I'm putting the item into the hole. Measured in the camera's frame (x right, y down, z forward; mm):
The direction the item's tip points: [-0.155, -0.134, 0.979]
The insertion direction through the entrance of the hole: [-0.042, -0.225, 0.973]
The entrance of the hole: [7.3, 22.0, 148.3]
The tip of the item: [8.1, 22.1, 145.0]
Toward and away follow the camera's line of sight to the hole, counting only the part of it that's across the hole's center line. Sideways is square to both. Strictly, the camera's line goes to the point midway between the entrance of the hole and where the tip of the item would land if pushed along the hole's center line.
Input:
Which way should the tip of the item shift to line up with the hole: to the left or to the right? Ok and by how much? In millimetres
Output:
left, 0.8 mm
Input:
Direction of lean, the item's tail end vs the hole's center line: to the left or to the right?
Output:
right
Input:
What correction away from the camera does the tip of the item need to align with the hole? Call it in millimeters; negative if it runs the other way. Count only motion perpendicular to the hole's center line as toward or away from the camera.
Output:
0.4
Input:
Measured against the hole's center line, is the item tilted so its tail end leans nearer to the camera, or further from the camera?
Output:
nearer
